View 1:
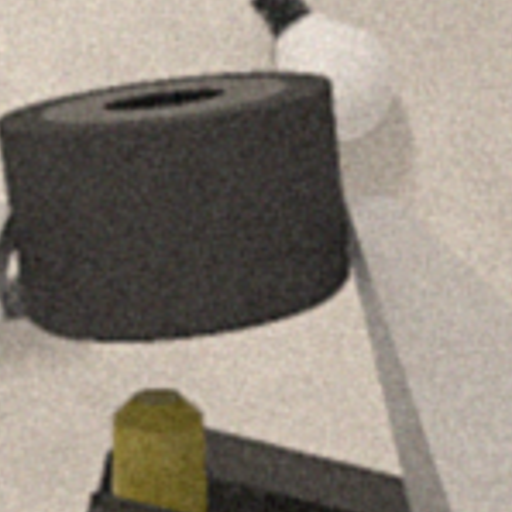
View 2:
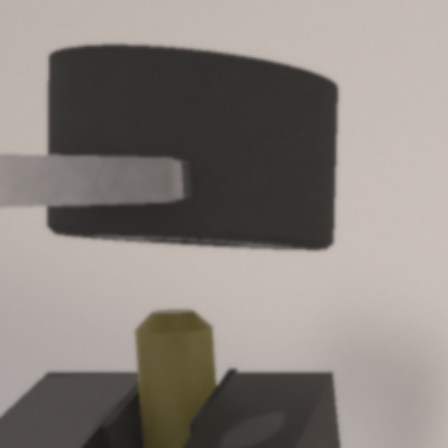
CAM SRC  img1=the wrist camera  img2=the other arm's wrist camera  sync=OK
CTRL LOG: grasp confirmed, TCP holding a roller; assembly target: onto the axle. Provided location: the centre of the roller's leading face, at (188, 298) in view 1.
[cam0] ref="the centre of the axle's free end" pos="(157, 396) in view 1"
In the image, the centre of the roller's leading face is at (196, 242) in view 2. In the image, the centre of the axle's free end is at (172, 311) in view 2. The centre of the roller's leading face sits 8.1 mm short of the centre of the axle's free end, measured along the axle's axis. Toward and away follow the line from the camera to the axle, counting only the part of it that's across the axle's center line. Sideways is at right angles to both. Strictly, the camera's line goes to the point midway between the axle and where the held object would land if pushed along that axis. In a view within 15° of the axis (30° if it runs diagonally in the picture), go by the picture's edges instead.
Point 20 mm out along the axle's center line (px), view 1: (150, 183)
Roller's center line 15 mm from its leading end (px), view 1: (168, 138)
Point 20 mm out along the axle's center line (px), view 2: (160, 135)
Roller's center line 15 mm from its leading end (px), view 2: (198, 107)
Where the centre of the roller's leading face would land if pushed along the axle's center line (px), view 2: (201, 314)
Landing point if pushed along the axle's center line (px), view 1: (190, 381)
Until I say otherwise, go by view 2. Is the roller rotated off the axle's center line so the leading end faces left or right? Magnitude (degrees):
Left, 5°
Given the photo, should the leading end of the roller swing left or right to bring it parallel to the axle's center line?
Right
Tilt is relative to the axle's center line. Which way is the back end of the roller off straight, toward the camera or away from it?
Away from the camera, by 5°.
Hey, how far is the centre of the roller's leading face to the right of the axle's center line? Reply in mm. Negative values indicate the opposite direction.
+3.0
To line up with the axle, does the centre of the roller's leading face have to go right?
No
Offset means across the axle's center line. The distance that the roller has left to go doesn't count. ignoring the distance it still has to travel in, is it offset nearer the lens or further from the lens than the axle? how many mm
nearer the lens, 3.9 mm
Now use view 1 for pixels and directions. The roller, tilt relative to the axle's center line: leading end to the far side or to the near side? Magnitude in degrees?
Near side, 4°
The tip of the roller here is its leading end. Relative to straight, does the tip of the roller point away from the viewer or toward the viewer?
toward
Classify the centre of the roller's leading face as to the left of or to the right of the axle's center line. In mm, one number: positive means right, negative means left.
+3.1
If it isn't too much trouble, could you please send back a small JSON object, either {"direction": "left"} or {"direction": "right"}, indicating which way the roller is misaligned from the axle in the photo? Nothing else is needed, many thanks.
{"direction": "right"}
